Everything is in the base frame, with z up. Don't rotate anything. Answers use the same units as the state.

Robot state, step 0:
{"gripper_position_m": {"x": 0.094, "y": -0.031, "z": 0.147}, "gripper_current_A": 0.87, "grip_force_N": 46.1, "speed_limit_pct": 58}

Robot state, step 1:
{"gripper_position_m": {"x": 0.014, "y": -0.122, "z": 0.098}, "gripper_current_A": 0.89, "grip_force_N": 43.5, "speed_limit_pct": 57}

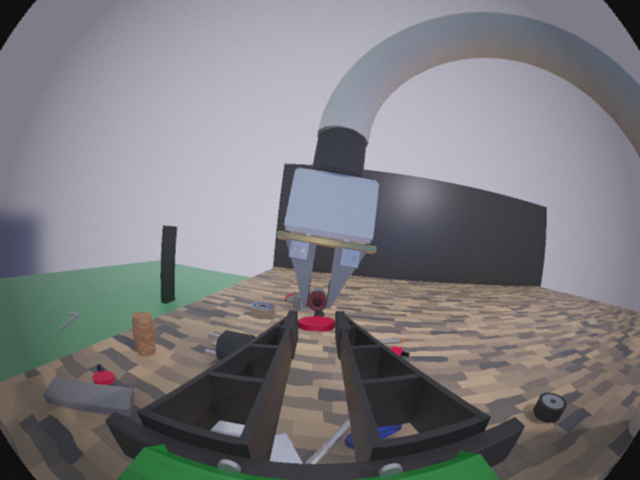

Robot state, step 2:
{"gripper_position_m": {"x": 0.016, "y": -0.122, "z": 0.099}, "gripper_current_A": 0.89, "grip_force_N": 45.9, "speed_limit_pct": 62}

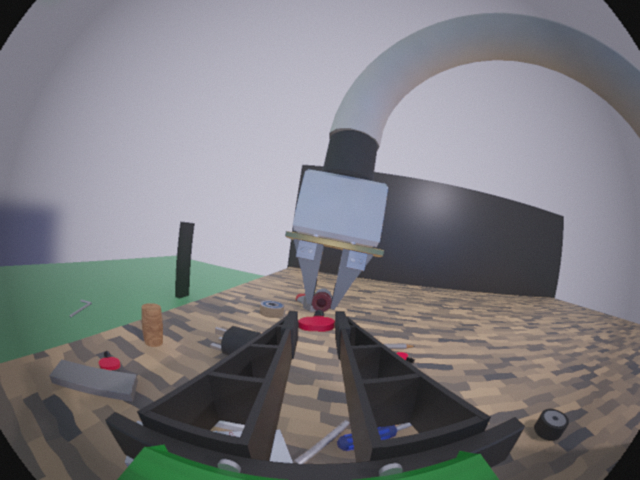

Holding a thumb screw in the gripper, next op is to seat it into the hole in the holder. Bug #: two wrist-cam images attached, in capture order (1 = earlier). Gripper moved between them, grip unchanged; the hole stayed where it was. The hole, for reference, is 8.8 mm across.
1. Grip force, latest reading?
45.9 N
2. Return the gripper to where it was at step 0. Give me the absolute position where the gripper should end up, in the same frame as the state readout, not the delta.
{"x": 0.094, "y": -0.031, "z": 0.147}
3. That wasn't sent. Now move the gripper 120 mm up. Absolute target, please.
{"x": 0.016, "y": -0.122, "z": 0.219}
